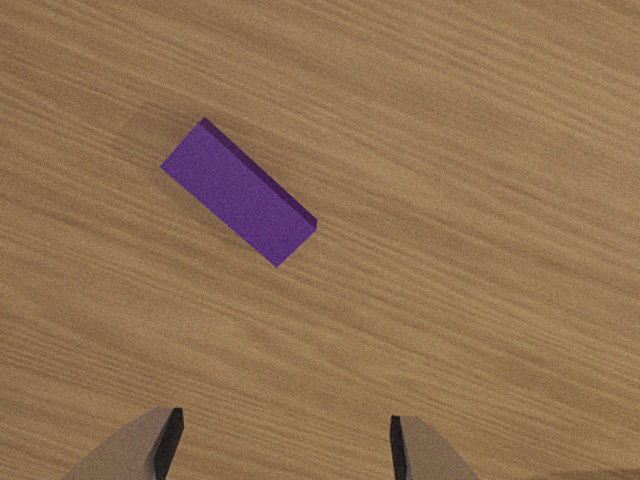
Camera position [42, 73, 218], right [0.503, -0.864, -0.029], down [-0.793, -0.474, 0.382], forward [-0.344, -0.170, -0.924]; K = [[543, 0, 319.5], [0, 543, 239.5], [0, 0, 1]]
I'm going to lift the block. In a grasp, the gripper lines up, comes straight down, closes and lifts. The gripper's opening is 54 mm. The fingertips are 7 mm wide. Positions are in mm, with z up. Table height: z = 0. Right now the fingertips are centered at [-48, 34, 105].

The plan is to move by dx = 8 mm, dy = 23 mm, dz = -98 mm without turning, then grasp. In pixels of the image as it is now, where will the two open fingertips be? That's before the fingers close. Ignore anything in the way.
[203, 219] and [333, 223]

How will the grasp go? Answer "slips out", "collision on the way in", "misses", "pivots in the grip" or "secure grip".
secure grip

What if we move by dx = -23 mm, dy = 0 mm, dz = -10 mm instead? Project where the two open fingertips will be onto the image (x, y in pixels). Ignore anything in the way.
[160, 446] and [344, 453]

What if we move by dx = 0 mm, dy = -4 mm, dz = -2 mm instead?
[199, 417] and [401, 424]

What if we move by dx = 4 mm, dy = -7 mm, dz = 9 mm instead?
[206, 444] and [425, 452]

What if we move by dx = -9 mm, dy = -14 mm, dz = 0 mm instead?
[217, 460] and [415, 468]
